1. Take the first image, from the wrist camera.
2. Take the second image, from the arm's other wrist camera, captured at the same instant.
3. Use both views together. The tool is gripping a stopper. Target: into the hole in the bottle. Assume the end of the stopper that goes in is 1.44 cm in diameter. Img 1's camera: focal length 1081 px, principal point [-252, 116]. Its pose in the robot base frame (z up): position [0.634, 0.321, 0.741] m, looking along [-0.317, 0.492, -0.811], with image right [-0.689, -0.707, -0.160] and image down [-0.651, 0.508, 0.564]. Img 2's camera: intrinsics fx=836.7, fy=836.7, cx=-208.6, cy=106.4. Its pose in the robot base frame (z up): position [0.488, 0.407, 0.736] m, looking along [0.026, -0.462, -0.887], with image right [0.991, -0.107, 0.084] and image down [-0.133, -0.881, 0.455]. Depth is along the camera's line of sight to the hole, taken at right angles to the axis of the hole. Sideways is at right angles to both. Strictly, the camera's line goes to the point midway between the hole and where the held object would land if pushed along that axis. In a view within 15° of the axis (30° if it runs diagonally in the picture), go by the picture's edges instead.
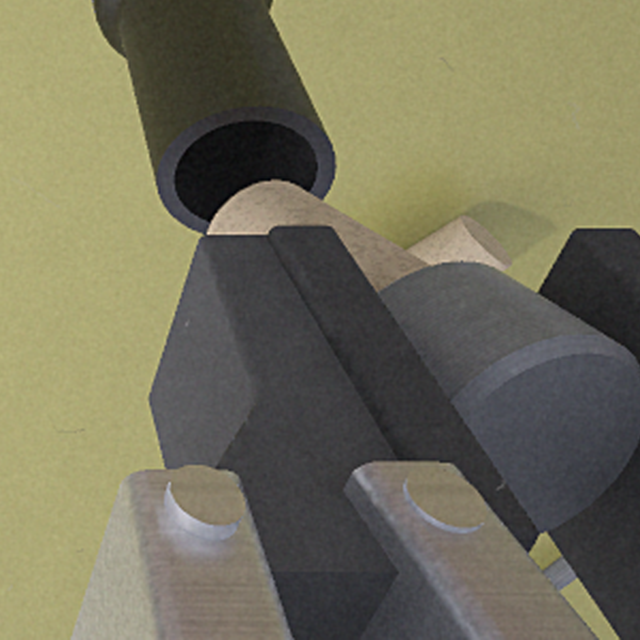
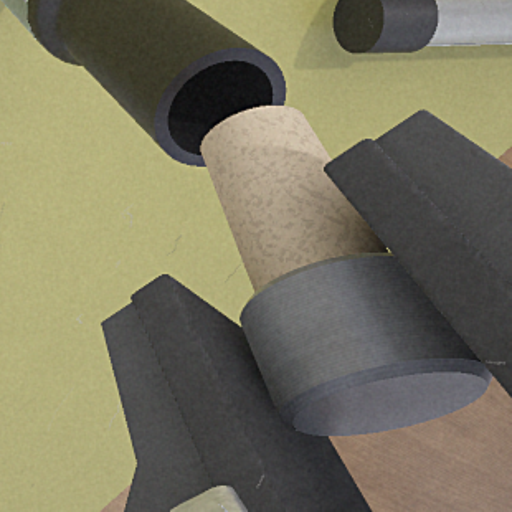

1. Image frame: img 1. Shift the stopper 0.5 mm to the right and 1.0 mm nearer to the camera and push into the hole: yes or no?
No. Tilt the stopper's back end 23° to the left and 2° further from the camera, pivoting on its tip. Then make that move, and slide it straight in.
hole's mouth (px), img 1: [244, 175]
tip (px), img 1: [260, 234]
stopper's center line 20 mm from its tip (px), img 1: [394, 338]
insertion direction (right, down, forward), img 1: [0.16, -0.56, 0.81]
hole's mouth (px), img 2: [220, 109]
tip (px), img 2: [252, 136]
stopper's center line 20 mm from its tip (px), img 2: [319, 271]
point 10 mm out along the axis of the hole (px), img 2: [261, 144]
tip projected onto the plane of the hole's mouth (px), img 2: [215, 105]
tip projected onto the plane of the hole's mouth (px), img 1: [242, 182]
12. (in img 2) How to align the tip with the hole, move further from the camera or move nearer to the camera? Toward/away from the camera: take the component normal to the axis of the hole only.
further
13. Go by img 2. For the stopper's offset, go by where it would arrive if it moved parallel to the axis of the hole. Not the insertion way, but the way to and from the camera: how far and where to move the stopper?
1.1 mm farther from the camera
